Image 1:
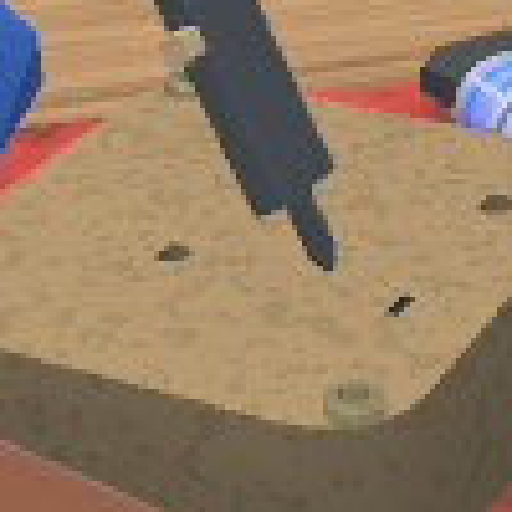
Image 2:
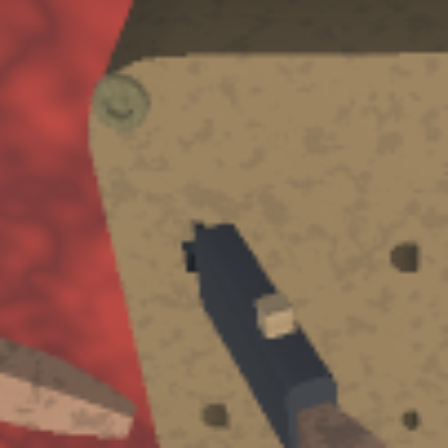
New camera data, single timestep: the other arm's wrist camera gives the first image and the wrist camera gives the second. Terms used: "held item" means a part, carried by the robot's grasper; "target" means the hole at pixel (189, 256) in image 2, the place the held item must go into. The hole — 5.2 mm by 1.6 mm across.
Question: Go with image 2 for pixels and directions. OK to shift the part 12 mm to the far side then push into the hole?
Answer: No. Swing the part's back end 26° left and 10° to the far side, pivoting on its tip. Then make that move, and push it straight in.
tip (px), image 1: (331, 270)
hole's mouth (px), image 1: (400, 305)
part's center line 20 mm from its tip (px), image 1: (256, 108)
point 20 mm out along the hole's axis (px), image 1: (402, 147)
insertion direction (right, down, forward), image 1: [0.01, 0.94, 0.33]
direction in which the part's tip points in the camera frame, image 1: [0.42, 0.90, 0.08]
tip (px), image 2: (194, 226)
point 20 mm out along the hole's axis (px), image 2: (165, 350)
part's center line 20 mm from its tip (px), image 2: (248, 316)
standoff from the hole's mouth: 9 mm
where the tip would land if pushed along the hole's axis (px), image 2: (204, 187)
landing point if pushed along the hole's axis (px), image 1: (330, 341)
